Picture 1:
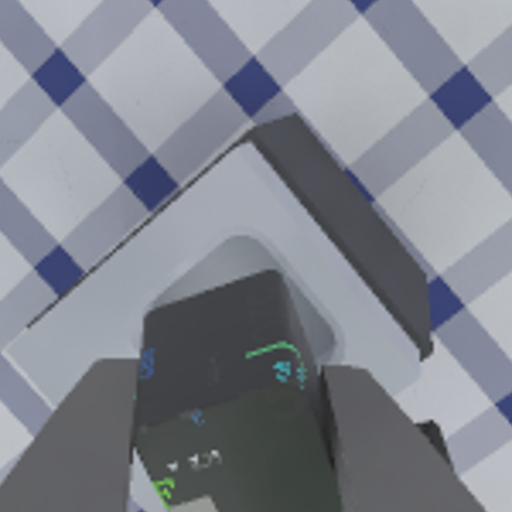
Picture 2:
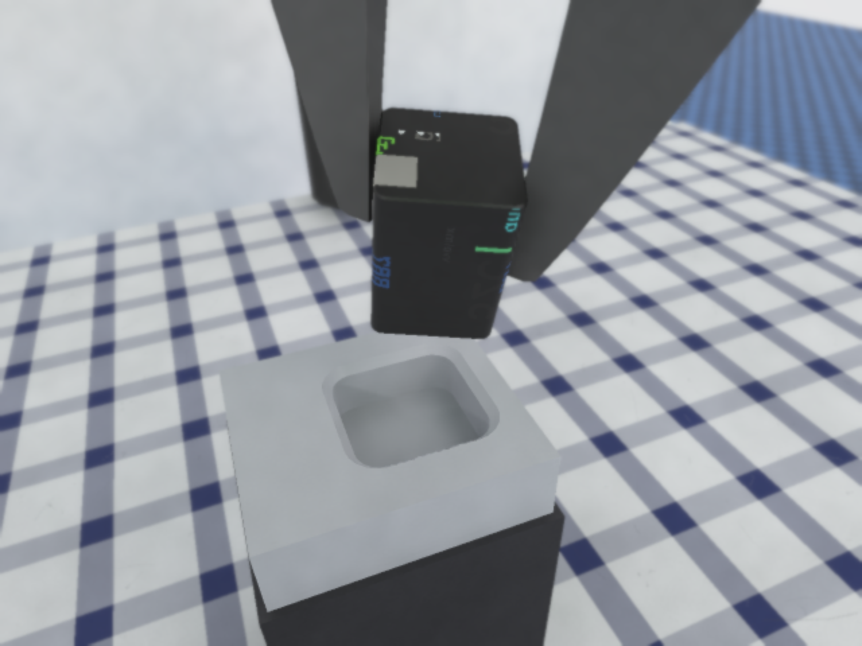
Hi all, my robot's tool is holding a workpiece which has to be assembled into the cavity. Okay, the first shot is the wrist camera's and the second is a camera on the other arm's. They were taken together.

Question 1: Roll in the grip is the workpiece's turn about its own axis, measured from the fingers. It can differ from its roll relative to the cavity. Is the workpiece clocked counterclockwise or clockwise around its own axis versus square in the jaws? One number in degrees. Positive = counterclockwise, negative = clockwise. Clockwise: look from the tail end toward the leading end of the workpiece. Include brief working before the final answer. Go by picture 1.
Across its leading end, its midline runs from (167, 372) to (302, 326)
Square in the fingers, that would run from (161, 347) to (305, 352)
So it's rolled about 23° counterclockwise
Final answer: 23
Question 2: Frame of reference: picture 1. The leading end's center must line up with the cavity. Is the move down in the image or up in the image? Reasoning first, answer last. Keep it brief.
Leading end at (233, 349), cavity at (234, 336)
Gap along the axis ≈ 26.0 mm
Pushed straight in, it lands at (258, 311)
Its miss has a component of 26.0 px up in the image
Scale that way ≈ 5.23 px/mm
Offset = 26.0 / 5.23 = 5.0 mm
Final answer: down
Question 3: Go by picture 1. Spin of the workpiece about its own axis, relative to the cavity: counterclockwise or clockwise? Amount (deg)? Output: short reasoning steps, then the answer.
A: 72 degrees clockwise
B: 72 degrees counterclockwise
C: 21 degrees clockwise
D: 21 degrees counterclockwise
Across its leading end, its midline runs from (167, 372) to (302, 326)
Matched to the cavity, that would run from (181, 391) to (289, 306)
So it's rolled about 21° clockwise
Final answer: C
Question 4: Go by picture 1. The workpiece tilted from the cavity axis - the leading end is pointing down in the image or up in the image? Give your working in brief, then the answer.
Leading end at (233, 349)
30 mm back along its center line: (241, 460)
If it were straight, that would be at (194, 412)
The difference has a component of 49.0 px down in the image
At about 7.15 px/mm, that's 49.0 / 7.15 = 6.9 mm
Its tail end leans asin(6.9 / 30) = 13° that way, so its leading end points up in the image
Final answer: up
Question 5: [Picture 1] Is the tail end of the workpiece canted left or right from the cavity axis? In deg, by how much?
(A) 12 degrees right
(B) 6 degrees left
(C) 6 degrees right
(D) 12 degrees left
A
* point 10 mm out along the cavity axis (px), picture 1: (224, 351)
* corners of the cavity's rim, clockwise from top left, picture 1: (125, 323), (243, 224), (347, 350), (225, 441)
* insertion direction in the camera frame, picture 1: [0.20, -0.29, 0.93]
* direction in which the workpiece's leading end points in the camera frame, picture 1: [-0.01, -0.51, 0.86]
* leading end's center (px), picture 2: (431, 290)
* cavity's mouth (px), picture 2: (407, 398)
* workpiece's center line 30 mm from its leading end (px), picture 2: (448, 169)
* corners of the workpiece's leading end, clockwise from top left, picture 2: (377, 245), (486, 252), (491, 341), (369, 333)
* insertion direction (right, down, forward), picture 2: [0.04, 0.81, 0.59]
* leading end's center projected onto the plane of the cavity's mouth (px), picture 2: (434, 388)
